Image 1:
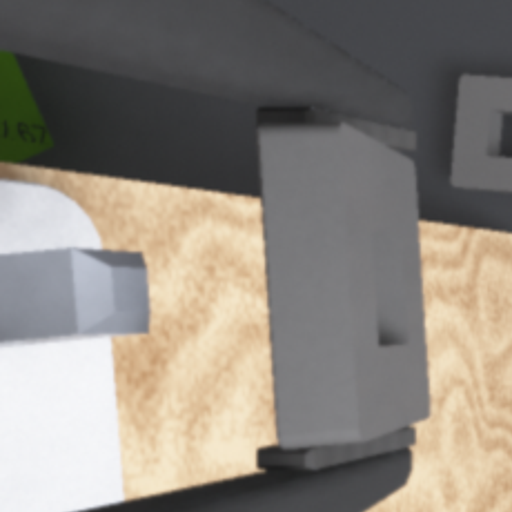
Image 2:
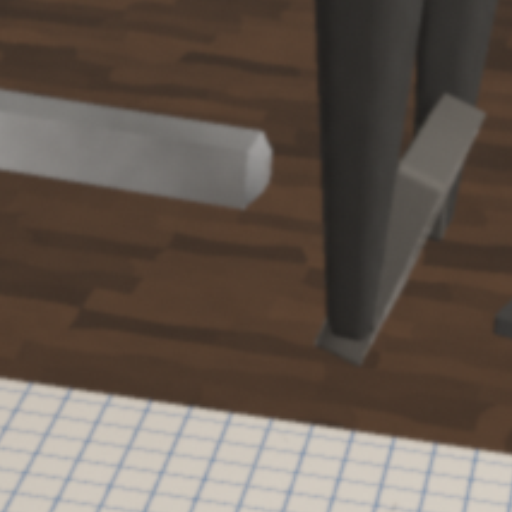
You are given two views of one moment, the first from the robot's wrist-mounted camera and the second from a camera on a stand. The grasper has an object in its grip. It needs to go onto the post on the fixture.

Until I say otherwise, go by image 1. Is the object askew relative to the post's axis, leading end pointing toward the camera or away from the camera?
Toward

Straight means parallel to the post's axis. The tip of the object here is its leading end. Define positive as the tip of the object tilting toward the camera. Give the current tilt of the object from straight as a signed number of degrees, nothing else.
18

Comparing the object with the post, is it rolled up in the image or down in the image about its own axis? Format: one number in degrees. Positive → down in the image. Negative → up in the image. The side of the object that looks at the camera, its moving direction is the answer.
1
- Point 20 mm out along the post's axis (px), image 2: [423, 197]
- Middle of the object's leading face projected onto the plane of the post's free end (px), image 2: [262, 196]
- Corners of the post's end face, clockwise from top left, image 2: [271, 151], [269, 181], [261, 192], [264, 162]

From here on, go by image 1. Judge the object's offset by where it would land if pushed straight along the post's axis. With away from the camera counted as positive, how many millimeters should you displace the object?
-3 mm

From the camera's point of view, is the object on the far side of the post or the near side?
The far side
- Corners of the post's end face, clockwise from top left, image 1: [110, 266], [147, 268], [150, 312], [114, 312]
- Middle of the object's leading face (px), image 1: [316, 290]
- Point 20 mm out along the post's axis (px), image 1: [351, 268]

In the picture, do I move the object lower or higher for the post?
Move it higher in the picture.

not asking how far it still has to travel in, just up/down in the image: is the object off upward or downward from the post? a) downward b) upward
a
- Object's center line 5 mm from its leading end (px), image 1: [377, 286]
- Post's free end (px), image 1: [131, 289]
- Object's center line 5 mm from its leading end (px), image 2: [415, 234]

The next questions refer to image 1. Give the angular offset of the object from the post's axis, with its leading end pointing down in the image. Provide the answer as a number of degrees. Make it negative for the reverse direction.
-3

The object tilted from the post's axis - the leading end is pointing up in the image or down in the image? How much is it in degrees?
3° up
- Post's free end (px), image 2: [266, 172]
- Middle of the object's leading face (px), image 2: [379, 216]
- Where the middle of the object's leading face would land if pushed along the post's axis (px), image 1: [156, 305]
